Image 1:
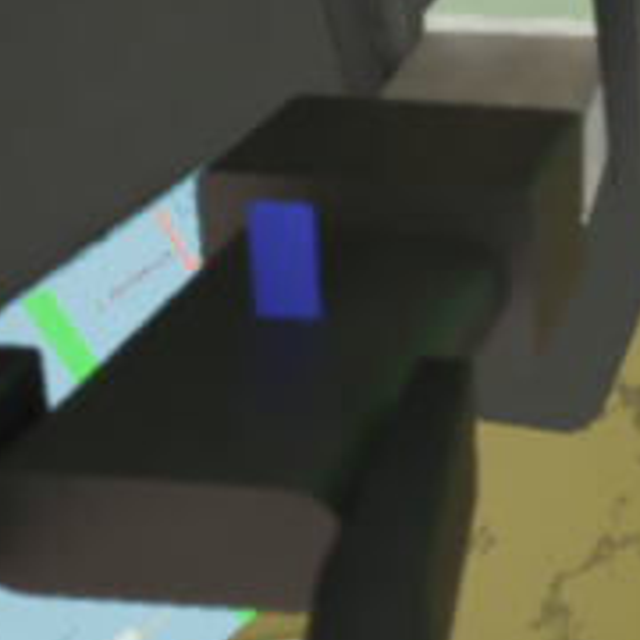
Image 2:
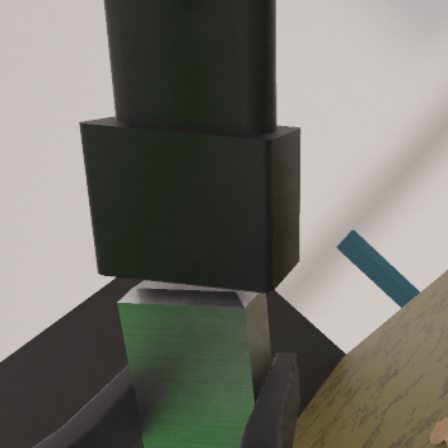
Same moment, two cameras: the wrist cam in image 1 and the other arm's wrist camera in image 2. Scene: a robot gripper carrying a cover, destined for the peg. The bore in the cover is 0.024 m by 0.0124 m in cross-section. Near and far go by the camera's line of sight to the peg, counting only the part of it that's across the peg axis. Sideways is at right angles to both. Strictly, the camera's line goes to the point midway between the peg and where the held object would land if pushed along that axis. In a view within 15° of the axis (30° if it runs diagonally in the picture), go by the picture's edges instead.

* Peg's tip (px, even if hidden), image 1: [472, 177]
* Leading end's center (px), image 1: [440, 185]
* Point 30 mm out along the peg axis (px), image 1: [410, 297]
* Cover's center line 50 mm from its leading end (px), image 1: [255, 417]
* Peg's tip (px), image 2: [192, 283]
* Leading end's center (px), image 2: [204, 267]
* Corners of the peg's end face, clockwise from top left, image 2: [132, 287], [151, 275], [249, 278], [236, 291]
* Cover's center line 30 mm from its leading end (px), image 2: [194, 82]
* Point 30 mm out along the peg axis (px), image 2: [167, 101]
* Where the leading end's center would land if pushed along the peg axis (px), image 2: [206, 284]
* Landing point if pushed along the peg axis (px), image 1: [445, 175]

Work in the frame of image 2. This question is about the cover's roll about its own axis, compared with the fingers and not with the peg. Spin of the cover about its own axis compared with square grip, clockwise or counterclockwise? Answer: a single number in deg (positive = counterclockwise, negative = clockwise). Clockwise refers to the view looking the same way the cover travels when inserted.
0

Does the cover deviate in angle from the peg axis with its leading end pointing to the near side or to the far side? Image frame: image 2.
Far side

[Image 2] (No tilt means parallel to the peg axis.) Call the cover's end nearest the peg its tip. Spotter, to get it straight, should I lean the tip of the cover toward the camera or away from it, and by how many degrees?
Toward the camera, 2°

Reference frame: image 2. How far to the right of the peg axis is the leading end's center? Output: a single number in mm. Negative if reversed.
+2.3

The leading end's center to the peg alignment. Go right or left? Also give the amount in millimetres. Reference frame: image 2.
Left, 2.3 mm

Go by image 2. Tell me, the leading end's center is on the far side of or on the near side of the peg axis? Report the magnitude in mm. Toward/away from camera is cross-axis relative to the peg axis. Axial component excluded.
Near side, 1.2 mm

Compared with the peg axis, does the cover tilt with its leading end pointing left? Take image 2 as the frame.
Yes

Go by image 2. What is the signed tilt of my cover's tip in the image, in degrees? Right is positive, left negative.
-4°
